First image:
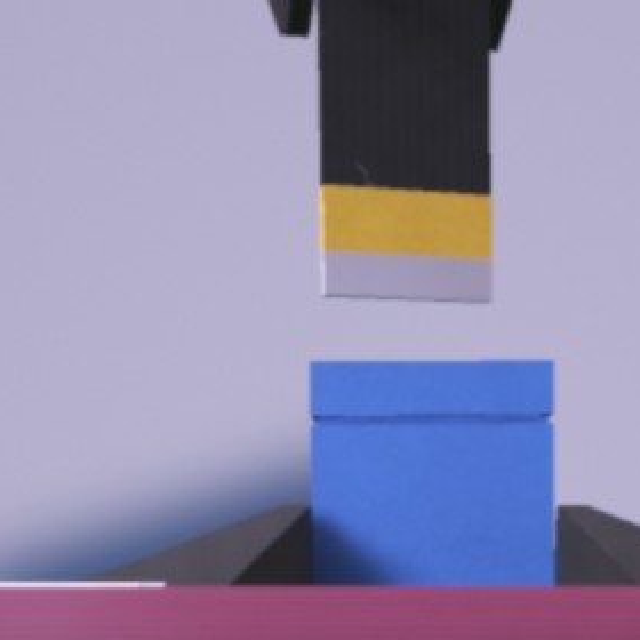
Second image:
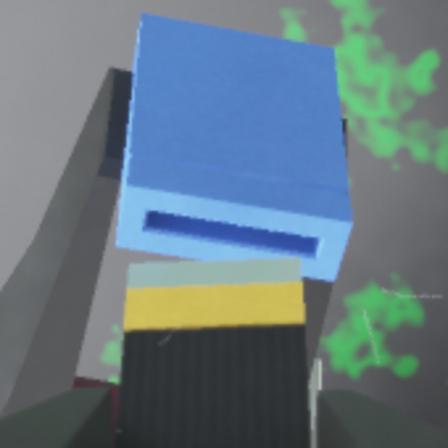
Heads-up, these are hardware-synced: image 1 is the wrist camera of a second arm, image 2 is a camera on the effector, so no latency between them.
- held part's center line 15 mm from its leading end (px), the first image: [406, 138]
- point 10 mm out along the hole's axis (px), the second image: [233, 296]
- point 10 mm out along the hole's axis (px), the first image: [429, 258]
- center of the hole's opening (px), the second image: [233, 234]

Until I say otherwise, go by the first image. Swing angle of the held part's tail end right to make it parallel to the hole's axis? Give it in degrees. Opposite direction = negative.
0

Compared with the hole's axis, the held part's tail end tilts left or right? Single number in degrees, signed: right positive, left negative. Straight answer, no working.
0

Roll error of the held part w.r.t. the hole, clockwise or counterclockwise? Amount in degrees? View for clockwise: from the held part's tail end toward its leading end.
14° counterclockwise
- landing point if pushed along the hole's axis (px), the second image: [215, 226]
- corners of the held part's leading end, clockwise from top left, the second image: [128, 263], [300, 256], [300, 266], [130, 273]

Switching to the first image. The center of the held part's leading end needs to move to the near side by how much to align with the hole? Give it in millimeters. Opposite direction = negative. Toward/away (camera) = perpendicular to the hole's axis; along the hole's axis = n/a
0.5
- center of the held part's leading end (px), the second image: [214, 265]
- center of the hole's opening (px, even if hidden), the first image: [430, 365]
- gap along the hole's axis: 6.4 mm
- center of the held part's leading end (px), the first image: [408, 299]
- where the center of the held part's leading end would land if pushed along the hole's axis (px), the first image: [409, 366]
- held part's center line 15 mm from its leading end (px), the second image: [214, 365]
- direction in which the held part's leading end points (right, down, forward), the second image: [0.01, -0.73, 0.69]
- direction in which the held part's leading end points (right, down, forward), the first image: [0.01, 1.00, 0.09]

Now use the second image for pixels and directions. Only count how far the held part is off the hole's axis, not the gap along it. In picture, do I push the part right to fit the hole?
Yes

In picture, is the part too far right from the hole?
No
